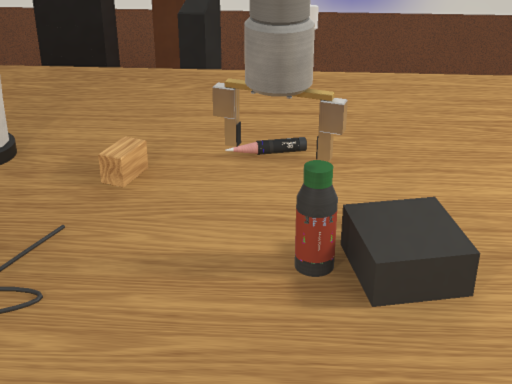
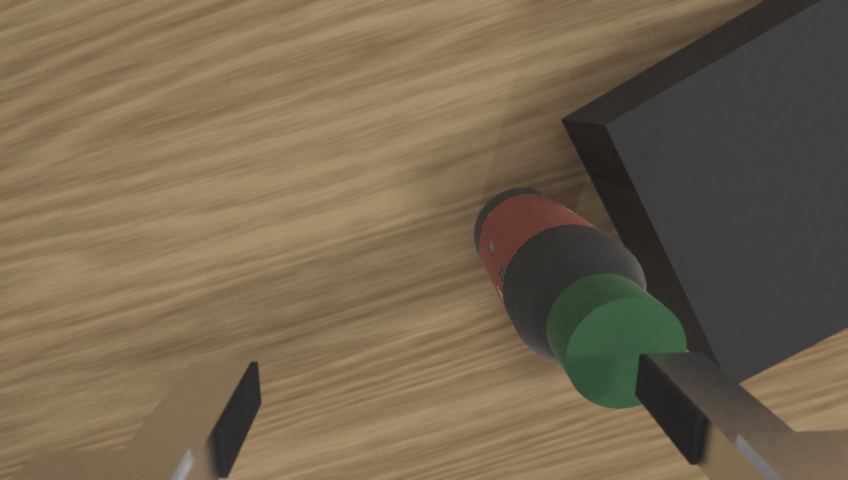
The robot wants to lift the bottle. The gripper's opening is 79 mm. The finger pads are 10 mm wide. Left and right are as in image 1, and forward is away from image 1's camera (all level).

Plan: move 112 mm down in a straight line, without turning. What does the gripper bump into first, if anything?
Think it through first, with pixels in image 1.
Path of the gripper's tip: (277, 151) to (276, 249)
Height above the table: 122 mm to 10 mm
After 10 mm, a finger hits the bottle at (317, 167).
Answer: The bottle
